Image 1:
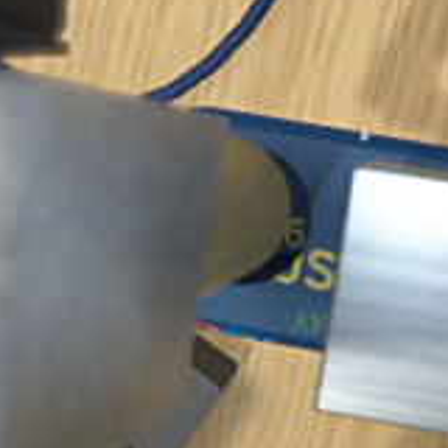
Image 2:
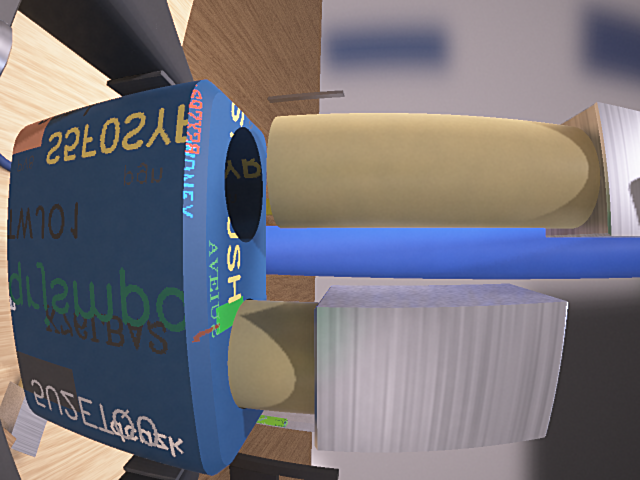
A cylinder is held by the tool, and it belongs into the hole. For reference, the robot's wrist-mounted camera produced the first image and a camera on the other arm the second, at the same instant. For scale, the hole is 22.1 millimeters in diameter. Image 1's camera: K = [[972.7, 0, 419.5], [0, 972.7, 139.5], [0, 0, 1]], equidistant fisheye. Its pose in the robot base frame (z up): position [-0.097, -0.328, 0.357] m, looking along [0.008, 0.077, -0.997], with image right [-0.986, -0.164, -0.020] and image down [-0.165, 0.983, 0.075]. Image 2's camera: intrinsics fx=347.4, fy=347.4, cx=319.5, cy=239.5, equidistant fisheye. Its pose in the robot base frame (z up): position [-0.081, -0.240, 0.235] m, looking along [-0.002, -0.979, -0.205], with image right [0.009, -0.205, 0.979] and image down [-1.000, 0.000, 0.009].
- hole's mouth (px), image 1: (242, 215)
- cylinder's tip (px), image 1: (220, 205)
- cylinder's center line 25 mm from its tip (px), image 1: (177, 213)
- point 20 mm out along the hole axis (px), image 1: (213, 225)
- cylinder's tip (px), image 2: (280, 172)
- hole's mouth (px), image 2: (246, 184)
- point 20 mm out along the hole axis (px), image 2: (352, 181)
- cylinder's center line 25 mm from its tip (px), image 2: (412, 170)
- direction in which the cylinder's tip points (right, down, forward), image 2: [-0.99, 0.00, 0.11]
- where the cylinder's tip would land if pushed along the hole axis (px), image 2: (249, 173)
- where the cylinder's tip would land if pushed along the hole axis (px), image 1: (229, 203)
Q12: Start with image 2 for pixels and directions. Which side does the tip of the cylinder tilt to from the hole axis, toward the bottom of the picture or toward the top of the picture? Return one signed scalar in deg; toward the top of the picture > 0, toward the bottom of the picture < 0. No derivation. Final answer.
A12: 0
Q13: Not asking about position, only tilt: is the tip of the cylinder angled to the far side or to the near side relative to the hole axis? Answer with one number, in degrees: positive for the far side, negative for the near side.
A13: -1
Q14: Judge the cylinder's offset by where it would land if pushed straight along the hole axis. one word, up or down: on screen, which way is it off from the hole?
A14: up
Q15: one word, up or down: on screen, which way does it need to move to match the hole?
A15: down
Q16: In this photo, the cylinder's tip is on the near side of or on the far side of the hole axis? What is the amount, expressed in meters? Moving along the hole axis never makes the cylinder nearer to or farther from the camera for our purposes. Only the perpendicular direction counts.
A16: 0.0019 m to the far side
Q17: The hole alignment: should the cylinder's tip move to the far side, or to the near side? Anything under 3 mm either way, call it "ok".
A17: ok
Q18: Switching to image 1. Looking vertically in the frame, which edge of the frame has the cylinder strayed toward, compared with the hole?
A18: The top edge
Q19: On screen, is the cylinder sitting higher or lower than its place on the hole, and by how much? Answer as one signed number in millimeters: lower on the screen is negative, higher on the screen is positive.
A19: +1.9 mm
